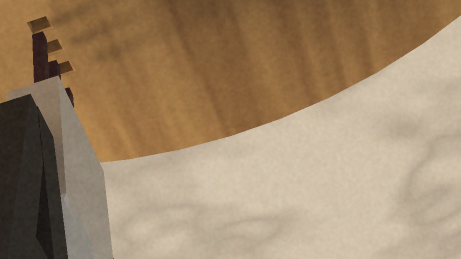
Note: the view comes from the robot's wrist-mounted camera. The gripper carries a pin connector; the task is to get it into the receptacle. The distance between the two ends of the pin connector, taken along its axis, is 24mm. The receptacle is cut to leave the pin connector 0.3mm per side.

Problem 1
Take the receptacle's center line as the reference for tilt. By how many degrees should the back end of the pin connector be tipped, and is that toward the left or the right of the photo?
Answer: 4°, toward the right.
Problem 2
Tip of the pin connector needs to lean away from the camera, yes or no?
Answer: No
